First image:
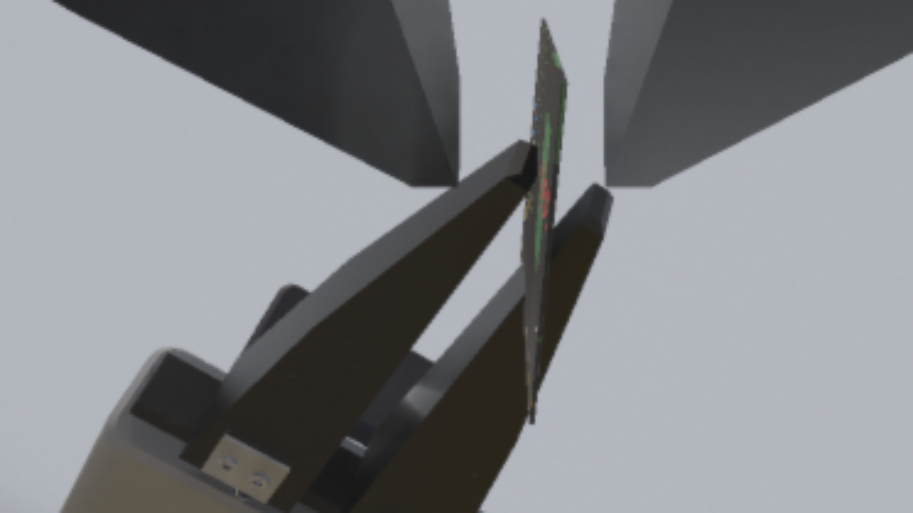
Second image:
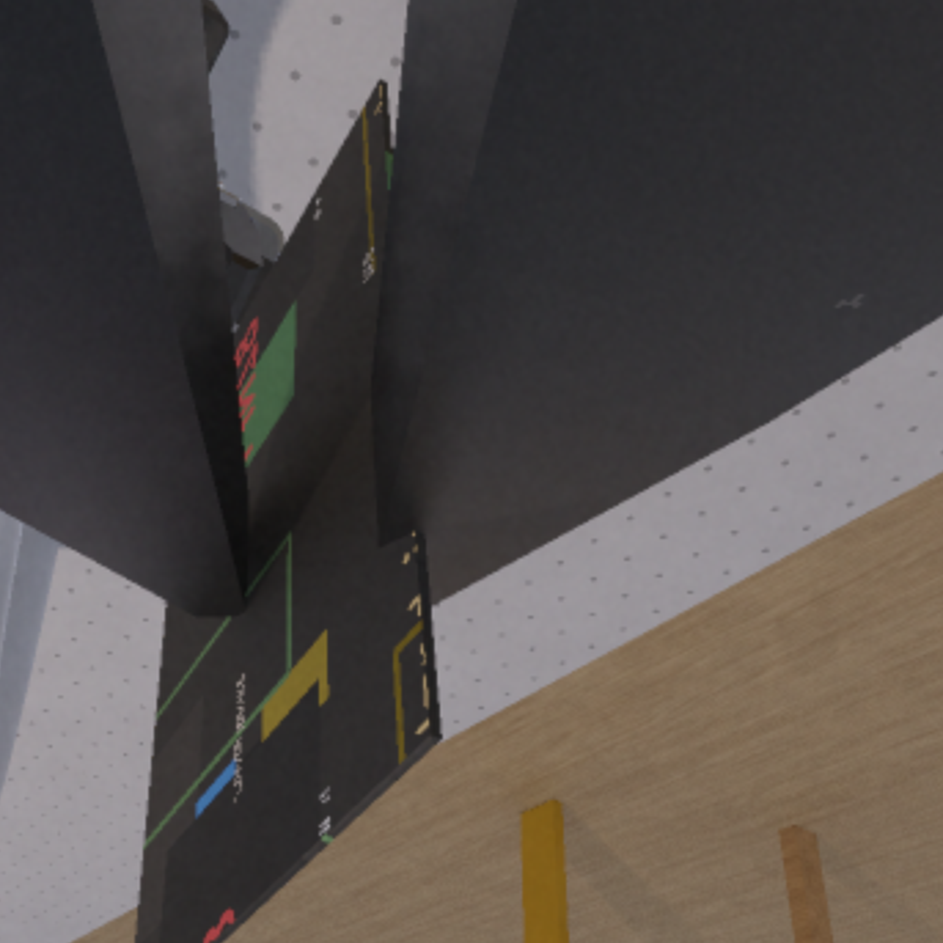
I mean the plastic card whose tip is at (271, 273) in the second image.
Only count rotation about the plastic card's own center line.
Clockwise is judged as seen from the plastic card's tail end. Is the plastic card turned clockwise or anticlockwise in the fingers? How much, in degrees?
Clockwise, 28°
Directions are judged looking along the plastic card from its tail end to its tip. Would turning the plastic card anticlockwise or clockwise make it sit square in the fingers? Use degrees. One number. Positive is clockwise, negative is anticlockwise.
-28
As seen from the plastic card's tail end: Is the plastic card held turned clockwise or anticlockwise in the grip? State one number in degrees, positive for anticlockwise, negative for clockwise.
-28
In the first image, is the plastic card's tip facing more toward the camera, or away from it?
Toward
